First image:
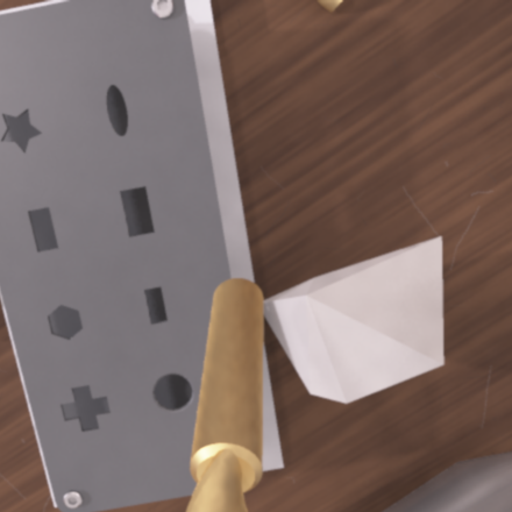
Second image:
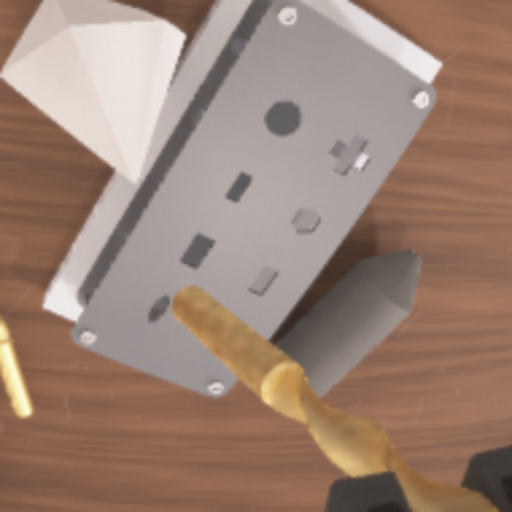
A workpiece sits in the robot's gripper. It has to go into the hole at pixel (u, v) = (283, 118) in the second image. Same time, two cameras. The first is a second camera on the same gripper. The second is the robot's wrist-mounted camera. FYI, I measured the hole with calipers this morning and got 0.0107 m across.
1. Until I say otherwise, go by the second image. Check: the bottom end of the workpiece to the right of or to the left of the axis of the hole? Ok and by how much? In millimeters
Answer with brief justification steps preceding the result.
Leading end at [188, 302], hole at [283, 118]
Gap along the axis ≈ 61.3 mm
Pushed straight in, it lands at [172, 185]
Its miss has a component of 127.4 px to the left
Scale that way ≈ 3.4 px/mm
Offset = 127.4 / 3.4 = 37.5 mm
So: 37.5 mm left

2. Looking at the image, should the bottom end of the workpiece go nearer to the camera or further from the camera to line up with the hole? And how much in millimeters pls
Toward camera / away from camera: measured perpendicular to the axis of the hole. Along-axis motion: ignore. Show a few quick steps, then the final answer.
The second image: leading end at [188, 302], hole at [283, 118]
The first image: leading end at [238, 297], hole at [173, 393]
Let g be the gap along the axis, d the offset away from the second image's camera, and s the offset to the right in the second image
s ≈ -37.5 mm
In the second image it looks 21.8 mm out along the axis: 0.38 g + 0.89 d + 0.24 s = 21.8
In the first image it looks -16.2 mm out along the axis: 0.31 g - 0.45 d + 0.84 s = -16.2
Solving: g = 61.5 mm, d = 8.4 mm
So: 8.4 mm nearer

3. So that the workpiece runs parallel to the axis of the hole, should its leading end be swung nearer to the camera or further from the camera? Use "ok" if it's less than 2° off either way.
Nearer

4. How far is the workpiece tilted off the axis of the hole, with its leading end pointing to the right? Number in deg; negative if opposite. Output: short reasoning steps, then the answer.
Leading end at [188, 302]
50 mm back along its center line: [318, 413]
If it were straight, that would be at [214, 481]
The difference has a component of 121.2 px to the right
At about 6.61 px/mm, that's 121.2 / 6.61 = 18.3 mm
Its back end leans asin(18.3 / 50) = 21° that way, so its leading end points to the left
So: -21
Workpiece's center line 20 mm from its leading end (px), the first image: [233, 368]
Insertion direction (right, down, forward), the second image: [-0.12, -0.29, 0.95]
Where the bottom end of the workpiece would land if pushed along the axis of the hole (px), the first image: [216, 260]
